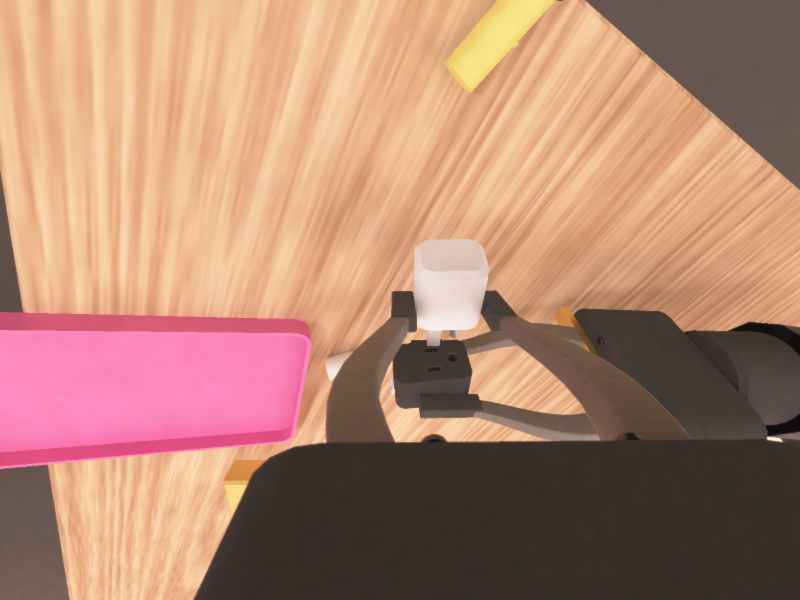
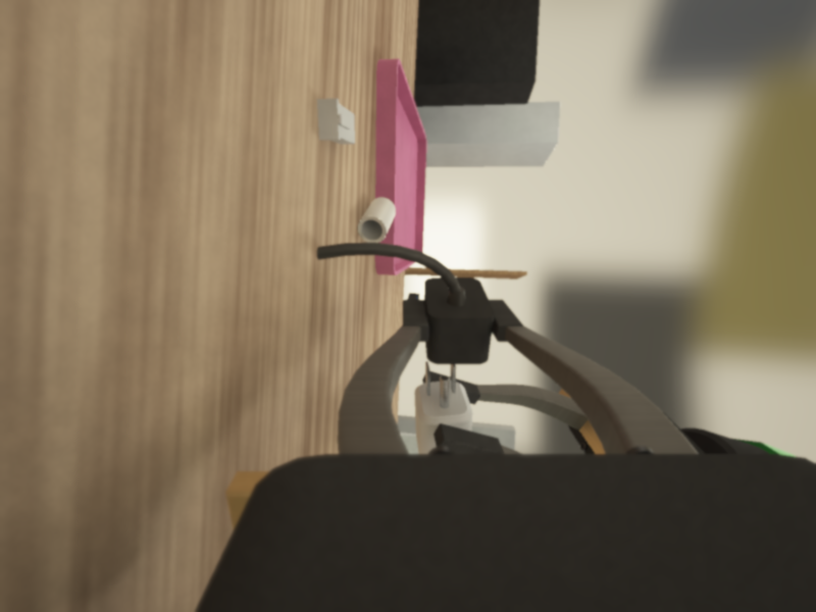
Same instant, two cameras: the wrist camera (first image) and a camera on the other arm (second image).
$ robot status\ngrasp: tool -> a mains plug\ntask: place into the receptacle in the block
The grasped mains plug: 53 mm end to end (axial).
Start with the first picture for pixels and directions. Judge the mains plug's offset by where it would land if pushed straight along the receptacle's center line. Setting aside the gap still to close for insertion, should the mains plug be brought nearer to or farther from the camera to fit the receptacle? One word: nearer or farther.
nearer

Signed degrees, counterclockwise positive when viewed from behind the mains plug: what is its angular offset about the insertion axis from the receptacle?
-5.0

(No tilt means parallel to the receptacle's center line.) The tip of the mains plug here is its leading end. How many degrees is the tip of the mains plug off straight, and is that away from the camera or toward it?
2.6°, away from the camera

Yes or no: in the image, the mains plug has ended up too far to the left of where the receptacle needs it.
Yes

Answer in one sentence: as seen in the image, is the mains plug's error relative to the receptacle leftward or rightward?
Its error is leftward.
